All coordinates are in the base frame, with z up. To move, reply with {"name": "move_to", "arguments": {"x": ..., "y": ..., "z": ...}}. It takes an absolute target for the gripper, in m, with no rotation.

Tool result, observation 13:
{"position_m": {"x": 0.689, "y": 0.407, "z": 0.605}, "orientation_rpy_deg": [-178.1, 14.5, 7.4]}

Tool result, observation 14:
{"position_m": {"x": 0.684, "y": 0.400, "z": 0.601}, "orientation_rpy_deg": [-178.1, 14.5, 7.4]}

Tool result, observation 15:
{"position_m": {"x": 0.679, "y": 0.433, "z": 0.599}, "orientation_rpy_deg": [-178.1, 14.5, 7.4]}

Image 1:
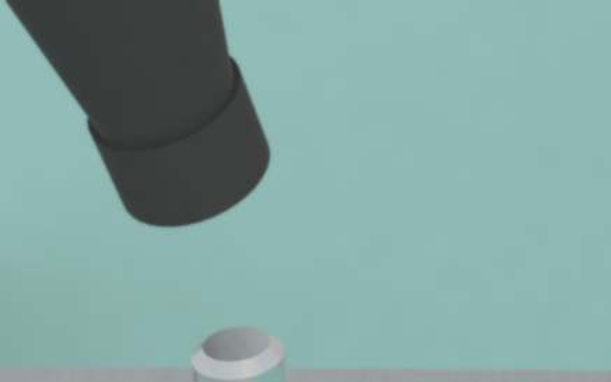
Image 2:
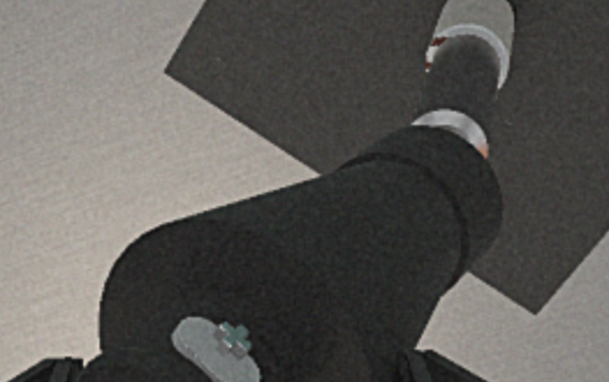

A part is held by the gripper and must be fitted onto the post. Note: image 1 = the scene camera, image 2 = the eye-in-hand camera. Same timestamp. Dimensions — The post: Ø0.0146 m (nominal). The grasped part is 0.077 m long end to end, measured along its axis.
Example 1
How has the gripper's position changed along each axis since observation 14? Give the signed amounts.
{"x": -0.005, "y": 0.033, "z": -0.002}
